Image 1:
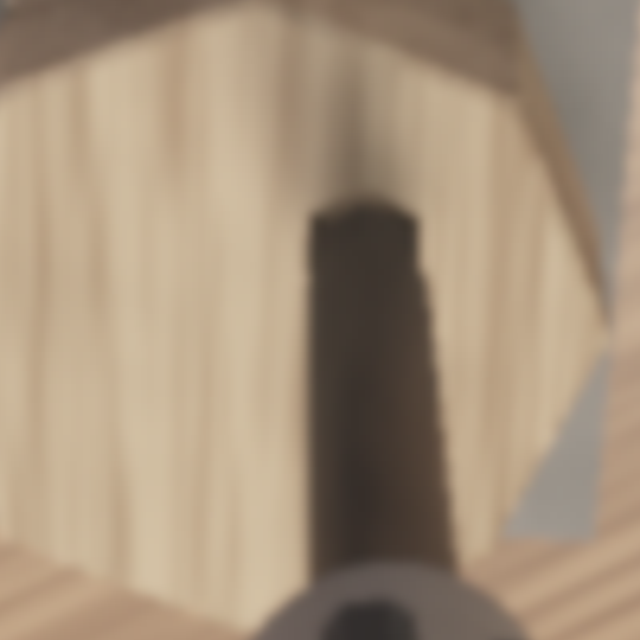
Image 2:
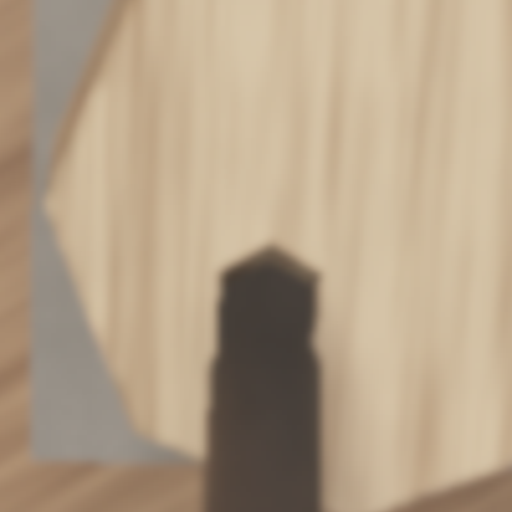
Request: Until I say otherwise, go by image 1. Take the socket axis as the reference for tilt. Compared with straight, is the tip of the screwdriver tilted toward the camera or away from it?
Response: The tip is tilted 11° away from the camera.
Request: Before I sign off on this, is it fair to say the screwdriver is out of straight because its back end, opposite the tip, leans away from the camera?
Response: No
